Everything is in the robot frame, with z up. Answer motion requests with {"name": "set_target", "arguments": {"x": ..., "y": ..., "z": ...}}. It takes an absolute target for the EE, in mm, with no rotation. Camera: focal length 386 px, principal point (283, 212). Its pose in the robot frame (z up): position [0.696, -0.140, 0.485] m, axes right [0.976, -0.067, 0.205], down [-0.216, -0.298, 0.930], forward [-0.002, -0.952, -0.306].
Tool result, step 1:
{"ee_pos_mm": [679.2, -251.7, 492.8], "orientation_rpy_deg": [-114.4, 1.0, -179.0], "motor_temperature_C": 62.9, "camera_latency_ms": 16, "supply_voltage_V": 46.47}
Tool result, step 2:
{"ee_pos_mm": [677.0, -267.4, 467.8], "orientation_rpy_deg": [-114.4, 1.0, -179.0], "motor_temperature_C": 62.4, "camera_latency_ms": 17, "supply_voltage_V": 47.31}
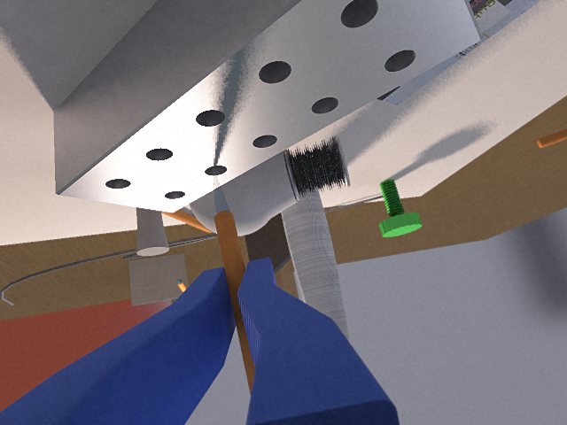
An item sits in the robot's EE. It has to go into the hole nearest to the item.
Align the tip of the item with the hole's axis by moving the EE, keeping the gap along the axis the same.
{"name": "set_target", "arguments": {"x": 677.7, "y": -267.4, "z": 467.8}}

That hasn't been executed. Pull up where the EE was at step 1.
[679.2, -251.7, 492.8]
